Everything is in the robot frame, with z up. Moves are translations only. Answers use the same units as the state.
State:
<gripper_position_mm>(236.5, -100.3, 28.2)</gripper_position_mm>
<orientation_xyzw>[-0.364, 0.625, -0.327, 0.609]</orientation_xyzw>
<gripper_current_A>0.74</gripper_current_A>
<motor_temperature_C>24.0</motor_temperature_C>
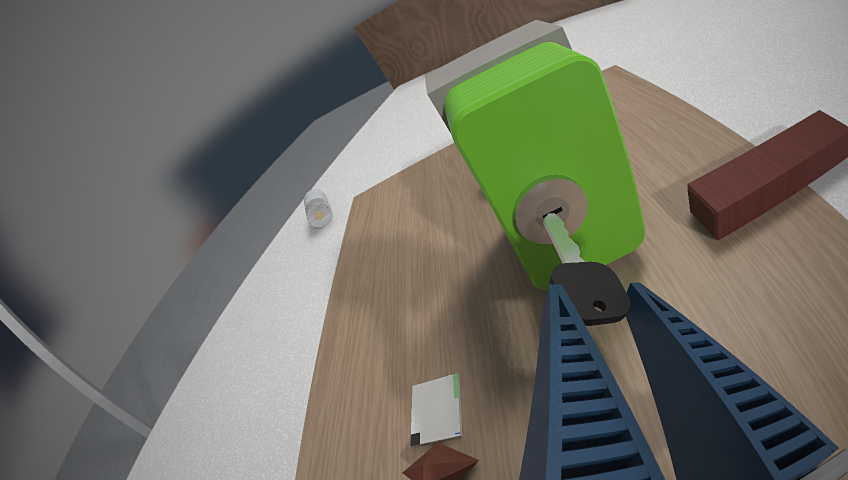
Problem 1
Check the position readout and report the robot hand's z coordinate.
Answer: 28.2 mm
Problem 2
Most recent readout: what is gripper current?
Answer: 0.74 A
